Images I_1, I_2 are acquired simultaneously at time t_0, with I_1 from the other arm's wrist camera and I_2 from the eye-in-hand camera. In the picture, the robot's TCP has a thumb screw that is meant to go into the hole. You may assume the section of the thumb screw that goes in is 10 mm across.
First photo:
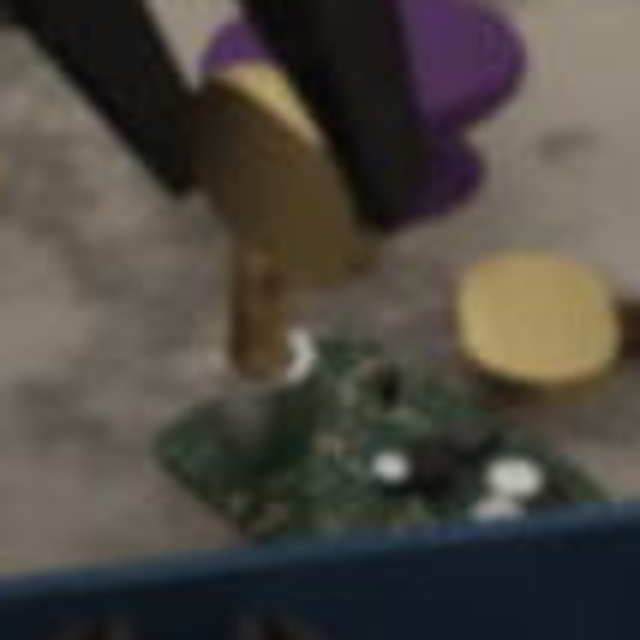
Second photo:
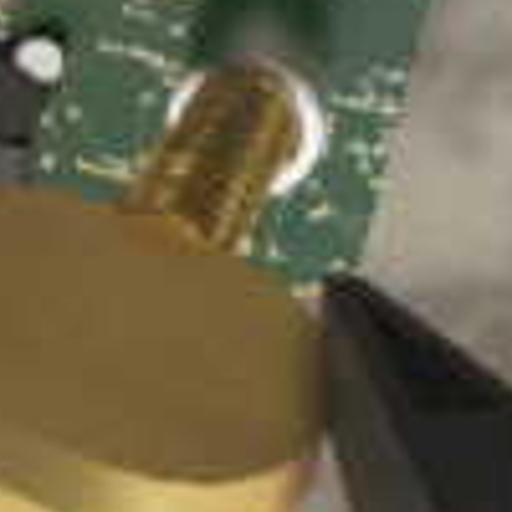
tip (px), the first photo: (253, 353)
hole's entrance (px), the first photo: (264, 354)
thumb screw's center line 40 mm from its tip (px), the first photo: (289, 130)
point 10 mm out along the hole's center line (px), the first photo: (260, 297)
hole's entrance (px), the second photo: (244, 130)
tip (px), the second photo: (245, 117)
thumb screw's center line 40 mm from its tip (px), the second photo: (53, 426)
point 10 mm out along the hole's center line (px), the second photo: (232, 198)
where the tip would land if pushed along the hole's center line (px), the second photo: (246, 108)
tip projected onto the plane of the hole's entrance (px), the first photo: (254, 361)

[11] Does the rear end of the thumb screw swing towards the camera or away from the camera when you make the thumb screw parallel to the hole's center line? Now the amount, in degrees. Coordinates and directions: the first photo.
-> away, 9°

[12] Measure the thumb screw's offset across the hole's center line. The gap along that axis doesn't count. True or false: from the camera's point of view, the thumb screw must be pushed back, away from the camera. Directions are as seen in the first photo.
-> True

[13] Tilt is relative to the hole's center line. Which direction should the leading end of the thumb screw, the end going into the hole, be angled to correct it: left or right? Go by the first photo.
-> right

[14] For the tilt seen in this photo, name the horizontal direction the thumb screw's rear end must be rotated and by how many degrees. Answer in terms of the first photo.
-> Left, 10°

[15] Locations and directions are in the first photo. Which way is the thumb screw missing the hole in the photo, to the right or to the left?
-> It's missing it to the left.

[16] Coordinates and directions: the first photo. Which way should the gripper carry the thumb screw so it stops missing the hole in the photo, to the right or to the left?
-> It should carry it to the right.
